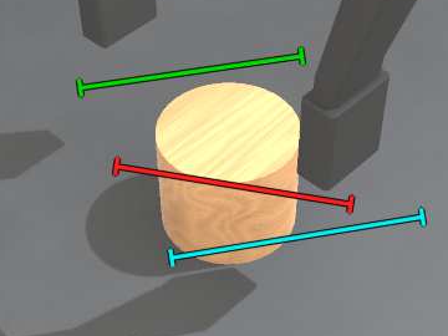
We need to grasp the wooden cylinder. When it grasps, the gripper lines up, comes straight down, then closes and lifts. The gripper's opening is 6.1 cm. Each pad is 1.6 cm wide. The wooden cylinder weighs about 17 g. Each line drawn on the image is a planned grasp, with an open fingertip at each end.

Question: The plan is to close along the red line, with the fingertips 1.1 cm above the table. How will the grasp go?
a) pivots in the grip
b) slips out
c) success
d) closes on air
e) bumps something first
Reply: c
